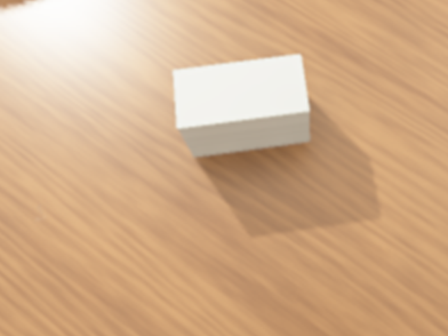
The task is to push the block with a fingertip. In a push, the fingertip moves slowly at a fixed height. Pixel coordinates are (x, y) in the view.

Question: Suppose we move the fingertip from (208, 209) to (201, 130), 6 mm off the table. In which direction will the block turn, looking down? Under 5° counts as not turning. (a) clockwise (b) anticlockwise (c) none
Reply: a
